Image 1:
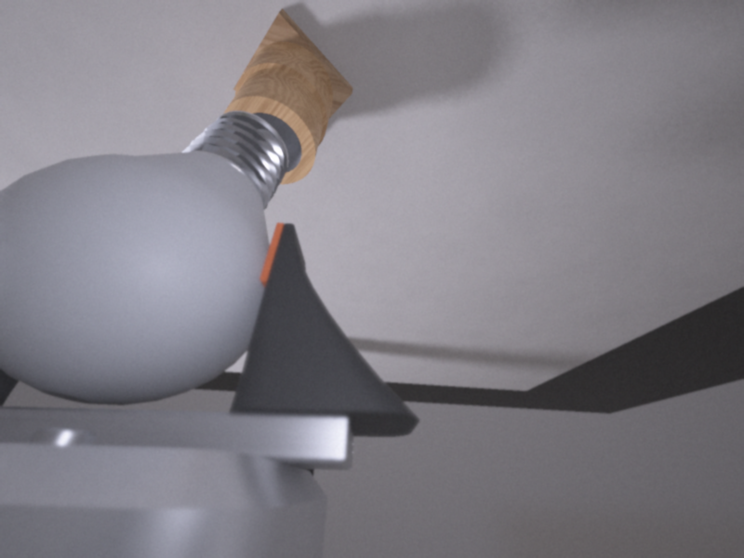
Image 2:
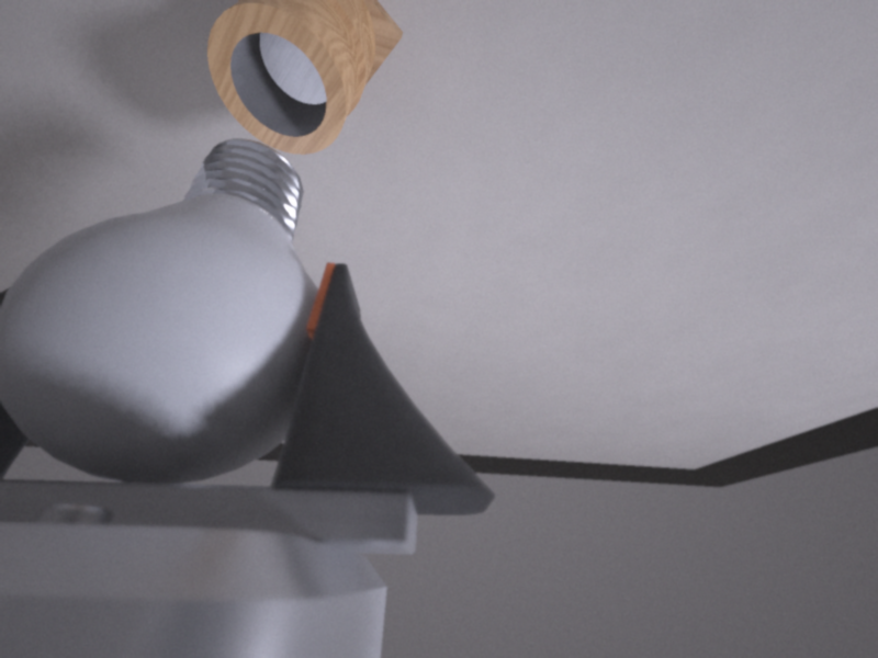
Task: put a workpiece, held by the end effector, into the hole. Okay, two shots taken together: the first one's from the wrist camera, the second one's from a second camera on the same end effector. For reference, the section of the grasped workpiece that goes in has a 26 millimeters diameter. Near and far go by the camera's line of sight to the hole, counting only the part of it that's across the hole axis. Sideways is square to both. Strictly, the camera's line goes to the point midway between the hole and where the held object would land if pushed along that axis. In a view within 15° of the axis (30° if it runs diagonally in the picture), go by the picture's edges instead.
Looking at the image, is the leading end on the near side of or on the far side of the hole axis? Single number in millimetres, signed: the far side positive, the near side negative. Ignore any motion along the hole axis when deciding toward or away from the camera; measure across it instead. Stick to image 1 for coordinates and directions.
-13.7

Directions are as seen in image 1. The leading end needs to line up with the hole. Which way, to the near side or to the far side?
far side

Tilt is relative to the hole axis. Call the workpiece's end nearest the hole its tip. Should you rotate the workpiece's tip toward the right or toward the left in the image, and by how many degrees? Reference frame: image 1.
Toward the left, 6°

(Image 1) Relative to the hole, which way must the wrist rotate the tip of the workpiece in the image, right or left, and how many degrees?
Left, 6 degrees
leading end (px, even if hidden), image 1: (253, 148)
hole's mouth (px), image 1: (269, 145)
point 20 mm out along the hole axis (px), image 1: (257, 173)
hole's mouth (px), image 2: (280, 90)
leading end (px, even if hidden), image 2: (257, 180)
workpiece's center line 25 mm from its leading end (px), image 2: (237, 237)
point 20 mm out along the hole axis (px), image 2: (258, 120)
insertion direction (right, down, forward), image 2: [0.03, -0.81, 0.58]
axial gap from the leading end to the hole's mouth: 26.0 mm
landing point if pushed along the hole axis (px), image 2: (283, 137)
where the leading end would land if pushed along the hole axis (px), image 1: (270, 112)
